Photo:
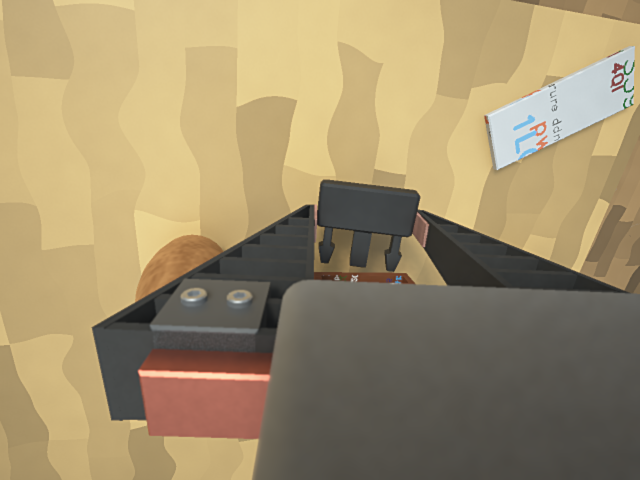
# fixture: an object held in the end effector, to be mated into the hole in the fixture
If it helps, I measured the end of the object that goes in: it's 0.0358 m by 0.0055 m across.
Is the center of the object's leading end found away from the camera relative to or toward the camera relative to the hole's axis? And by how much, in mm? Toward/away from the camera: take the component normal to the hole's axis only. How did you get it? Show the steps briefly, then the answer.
Leading end at [357, 264], hole at [365, 279]
Gap along the axis ≈ 0.8 mm
Pushed straight in, it lands at [357, 266]
Its miss has a component of 11.4 px away from the camera
Scale that way ≈ 1.05 px/mm
Offset = 11.4 / 1.05 = 10.9 mm
So: 10.9 mm away
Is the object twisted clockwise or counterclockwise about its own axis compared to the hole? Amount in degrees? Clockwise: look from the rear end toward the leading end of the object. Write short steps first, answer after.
Across its leading end, its midline runs from [320, 260] to [394, 269]
Matched to the hole, that would run from [321, 264] to [391, 264]
So it's rolled about 16° clockwise
So: 16 deg clockwise
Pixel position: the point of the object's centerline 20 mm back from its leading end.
[364, 221]
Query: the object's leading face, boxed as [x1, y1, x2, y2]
[320, 257, 394, 272]
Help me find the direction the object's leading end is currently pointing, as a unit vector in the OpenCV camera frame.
[-0.10, 0.91, 0.41]
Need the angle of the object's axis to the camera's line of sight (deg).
64
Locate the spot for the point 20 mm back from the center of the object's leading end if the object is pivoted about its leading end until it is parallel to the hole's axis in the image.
[365, 221]
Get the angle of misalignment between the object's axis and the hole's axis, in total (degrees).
1
